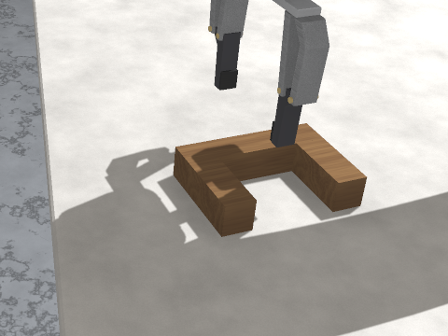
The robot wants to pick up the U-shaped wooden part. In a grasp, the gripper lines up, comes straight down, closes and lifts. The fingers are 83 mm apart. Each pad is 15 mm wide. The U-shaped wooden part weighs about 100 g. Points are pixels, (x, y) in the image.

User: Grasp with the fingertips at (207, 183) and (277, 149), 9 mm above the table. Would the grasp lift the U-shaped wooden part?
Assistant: No
